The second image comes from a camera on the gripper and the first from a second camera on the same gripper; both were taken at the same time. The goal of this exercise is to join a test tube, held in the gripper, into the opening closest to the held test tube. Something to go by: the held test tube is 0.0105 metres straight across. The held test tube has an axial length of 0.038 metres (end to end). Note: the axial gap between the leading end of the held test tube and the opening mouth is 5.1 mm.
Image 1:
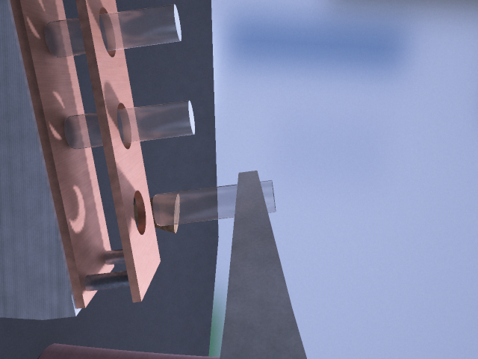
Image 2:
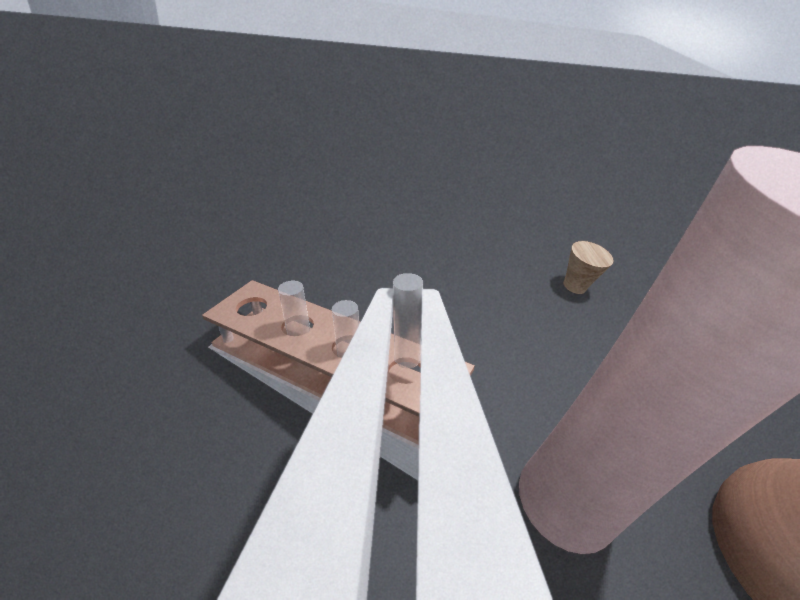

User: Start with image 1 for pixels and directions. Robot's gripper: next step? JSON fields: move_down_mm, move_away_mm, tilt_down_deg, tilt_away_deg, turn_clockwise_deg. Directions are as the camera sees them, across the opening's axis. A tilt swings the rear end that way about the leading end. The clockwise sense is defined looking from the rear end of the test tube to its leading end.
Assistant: {"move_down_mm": 0.1, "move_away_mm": -1.0, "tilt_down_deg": 0, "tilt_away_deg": 0, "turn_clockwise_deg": 0}

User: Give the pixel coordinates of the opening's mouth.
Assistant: (140, 212)

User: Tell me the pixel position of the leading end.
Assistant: (156, 210)

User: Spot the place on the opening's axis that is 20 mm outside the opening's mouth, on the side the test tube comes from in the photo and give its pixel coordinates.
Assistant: (201, 205)

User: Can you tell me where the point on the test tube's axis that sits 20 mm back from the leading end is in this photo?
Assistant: (217, 203)

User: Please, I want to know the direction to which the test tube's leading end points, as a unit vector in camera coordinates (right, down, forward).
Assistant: [-0.99, 0.12, 0.04]

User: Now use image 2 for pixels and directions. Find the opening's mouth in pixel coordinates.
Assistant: (405, 370)

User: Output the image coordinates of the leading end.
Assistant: (407, 359)

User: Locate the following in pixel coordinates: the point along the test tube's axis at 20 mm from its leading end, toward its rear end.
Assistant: (407, 321)

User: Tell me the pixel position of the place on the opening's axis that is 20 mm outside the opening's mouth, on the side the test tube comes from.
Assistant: (406, 333)

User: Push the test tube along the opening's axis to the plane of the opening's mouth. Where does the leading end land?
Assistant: (407, 368)

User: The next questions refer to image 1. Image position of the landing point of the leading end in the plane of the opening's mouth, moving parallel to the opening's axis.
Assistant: (140, 212)
